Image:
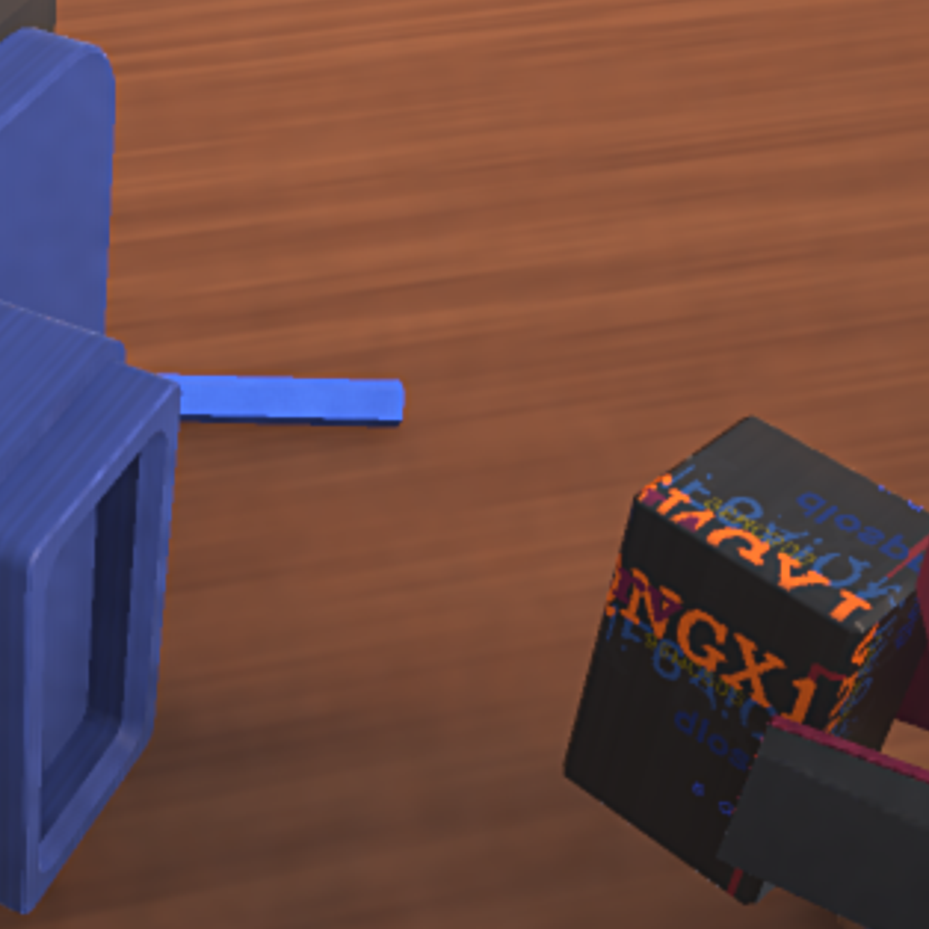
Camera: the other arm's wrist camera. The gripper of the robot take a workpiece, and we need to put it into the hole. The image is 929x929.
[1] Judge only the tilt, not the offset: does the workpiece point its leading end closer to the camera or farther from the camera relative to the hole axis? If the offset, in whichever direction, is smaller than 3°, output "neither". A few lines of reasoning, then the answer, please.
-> If it were straight, the workpiece would be seen about 86° from end-on
It's seen about 71° from end-on
Its tail end leans 86 - 71 = 15° closer to the camera, so its leading end points farther from the camera
So: farther
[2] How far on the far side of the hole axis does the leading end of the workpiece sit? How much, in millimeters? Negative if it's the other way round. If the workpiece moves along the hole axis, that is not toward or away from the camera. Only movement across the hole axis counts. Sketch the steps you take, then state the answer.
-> Leading end at (648, 600), hole at (100, 660)
Gap along the axis ≈ 47.7 mm
Pushed straight in, it lands at (240, 456)
Its miss has a component of 57.7 px farther from the camera
Scale that way ≈ 2.62 px/mm
Offset = 57.7 / 2.62 = 22.0 mm
So: 22.0
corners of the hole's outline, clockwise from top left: (158, 441), (136, 735), (47, 862), (56, 567)
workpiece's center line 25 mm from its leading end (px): (856, 732)
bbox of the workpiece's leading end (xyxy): [562, 417, 743, 766]
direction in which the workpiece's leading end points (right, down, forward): [-0.65, -0.52, 0.56]
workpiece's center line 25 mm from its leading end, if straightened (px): (889, 685)
